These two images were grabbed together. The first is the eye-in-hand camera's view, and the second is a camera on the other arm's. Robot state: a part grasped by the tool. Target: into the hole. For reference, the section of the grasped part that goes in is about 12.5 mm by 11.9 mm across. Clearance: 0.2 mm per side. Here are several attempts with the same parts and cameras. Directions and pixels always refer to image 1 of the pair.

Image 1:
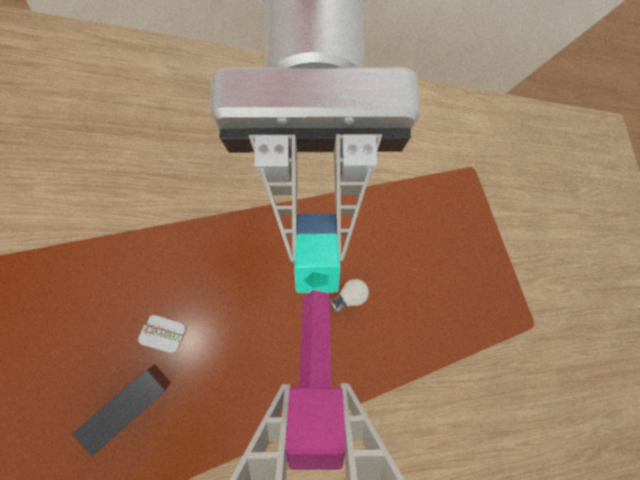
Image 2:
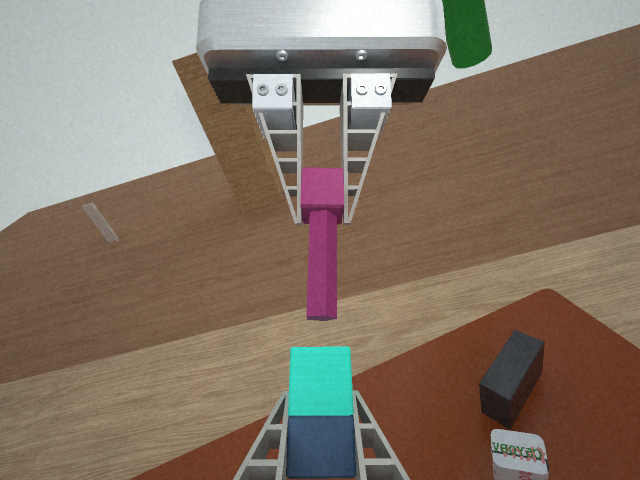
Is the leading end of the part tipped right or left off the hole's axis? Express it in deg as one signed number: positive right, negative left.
1
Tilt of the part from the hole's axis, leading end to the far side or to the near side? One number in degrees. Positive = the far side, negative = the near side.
3
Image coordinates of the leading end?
[317, 298]
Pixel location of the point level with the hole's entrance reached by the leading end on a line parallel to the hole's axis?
[317, 277]

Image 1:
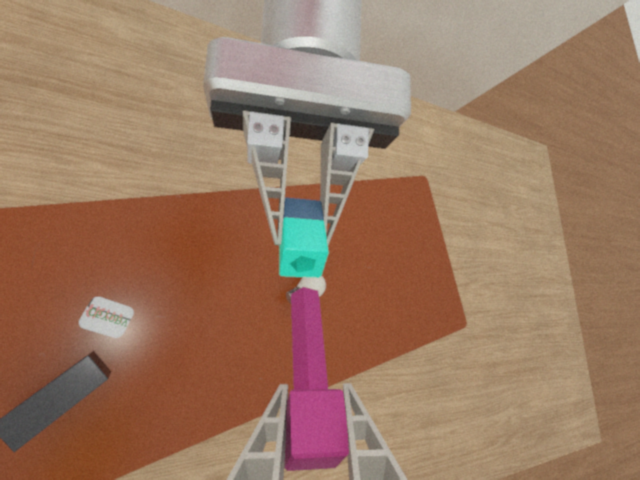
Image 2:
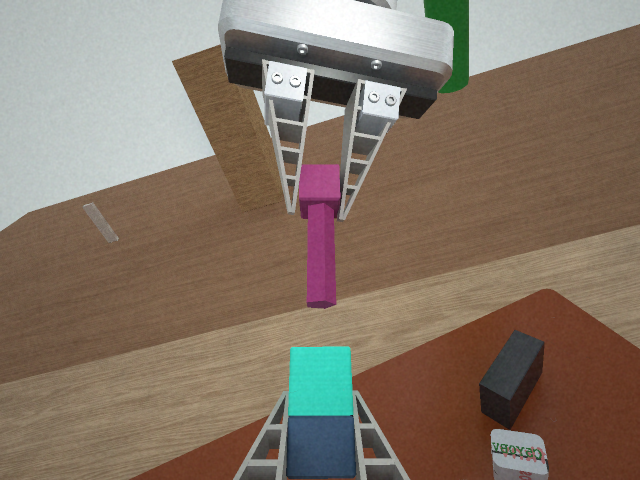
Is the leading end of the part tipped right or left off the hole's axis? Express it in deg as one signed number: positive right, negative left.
0
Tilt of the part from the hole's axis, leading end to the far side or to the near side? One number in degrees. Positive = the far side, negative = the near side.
0
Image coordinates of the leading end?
[305, 294]
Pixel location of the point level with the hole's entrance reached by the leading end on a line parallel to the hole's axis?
[303, 264]

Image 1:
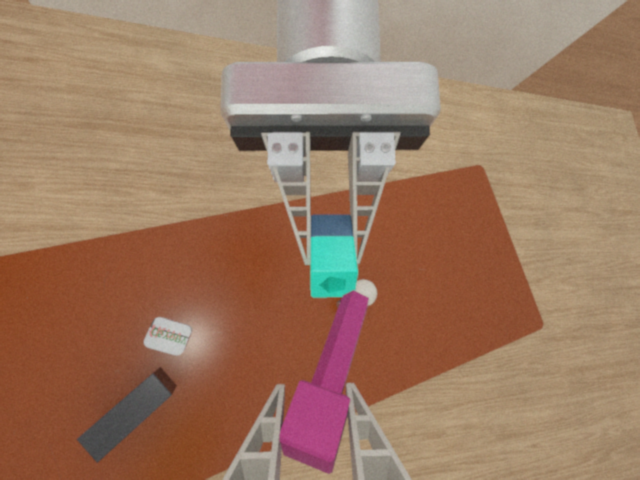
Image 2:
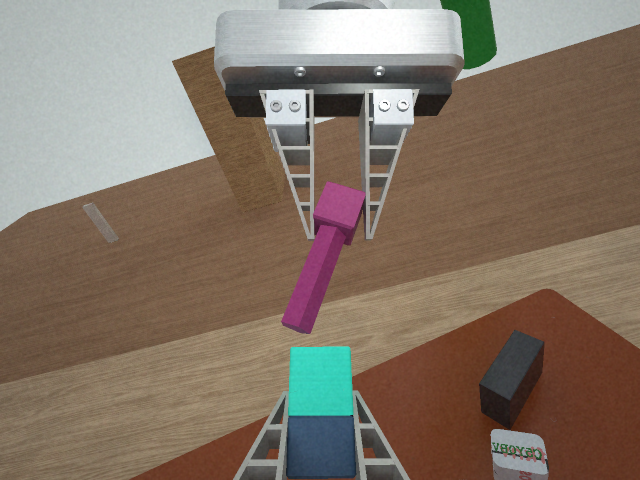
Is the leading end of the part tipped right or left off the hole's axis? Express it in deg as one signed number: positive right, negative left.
20
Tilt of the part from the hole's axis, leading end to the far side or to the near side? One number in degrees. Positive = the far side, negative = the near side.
3
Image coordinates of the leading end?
[356, 299]
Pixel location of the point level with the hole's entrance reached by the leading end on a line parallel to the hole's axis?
[355, 284]

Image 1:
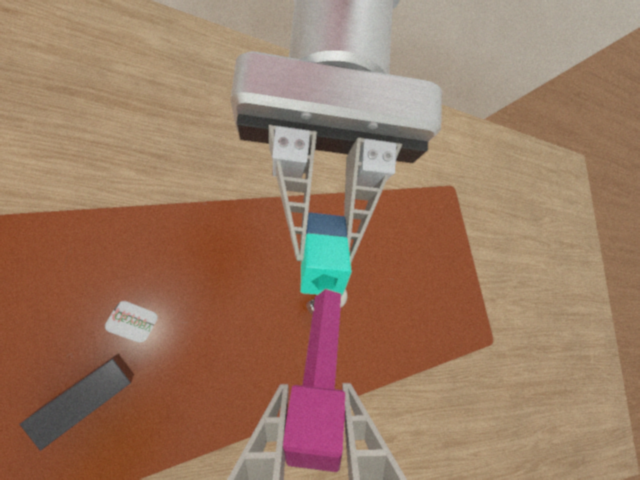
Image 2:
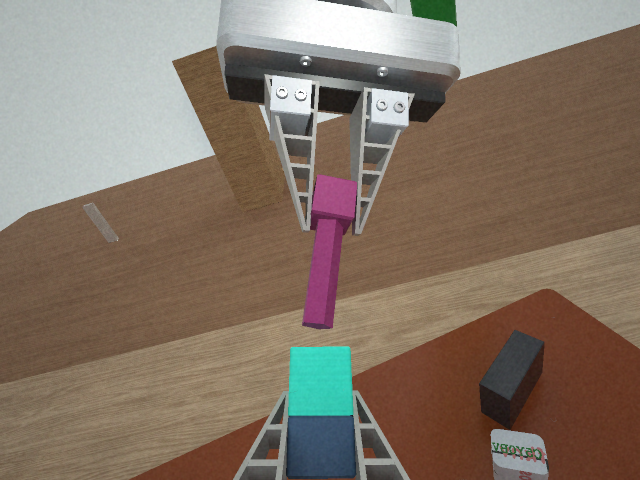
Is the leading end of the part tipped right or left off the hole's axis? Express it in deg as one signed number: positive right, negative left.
7
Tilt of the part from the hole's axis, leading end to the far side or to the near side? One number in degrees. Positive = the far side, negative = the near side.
3
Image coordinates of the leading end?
[329, 297]
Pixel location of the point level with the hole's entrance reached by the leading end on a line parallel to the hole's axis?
[328, 281]

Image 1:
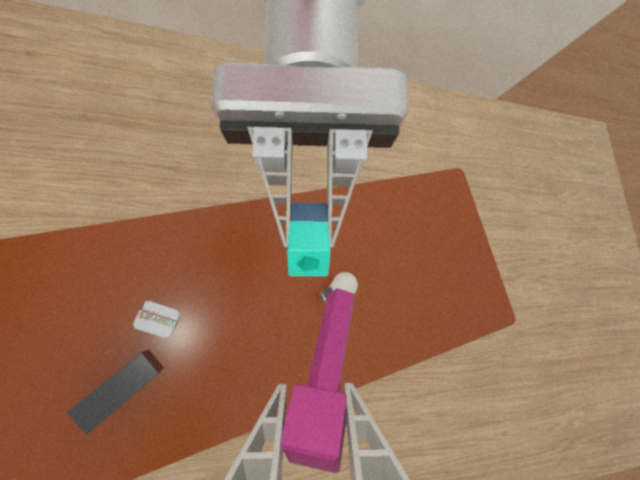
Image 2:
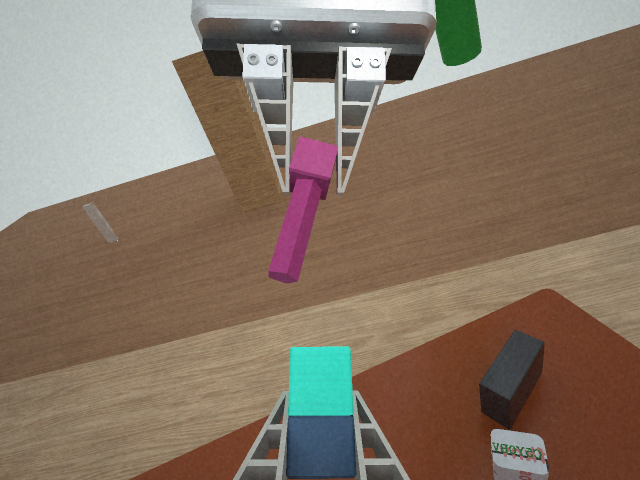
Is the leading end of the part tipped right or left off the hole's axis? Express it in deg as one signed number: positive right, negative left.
13
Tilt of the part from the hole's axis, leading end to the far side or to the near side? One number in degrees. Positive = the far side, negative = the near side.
0
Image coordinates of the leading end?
[341, 296]
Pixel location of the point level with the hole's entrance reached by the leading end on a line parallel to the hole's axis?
[338, 253]

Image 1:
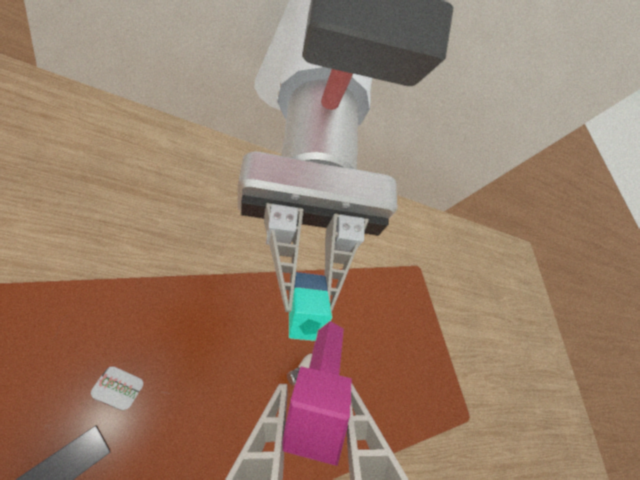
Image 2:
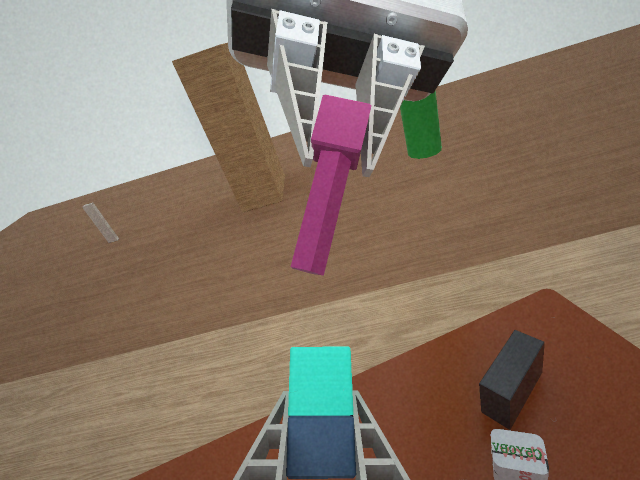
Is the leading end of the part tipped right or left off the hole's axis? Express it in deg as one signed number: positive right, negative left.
9
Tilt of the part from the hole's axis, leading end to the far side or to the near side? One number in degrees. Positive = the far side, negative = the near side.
19
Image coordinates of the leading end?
[331, 333]
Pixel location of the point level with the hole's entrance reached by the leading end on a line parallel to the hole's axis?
[326, 300]
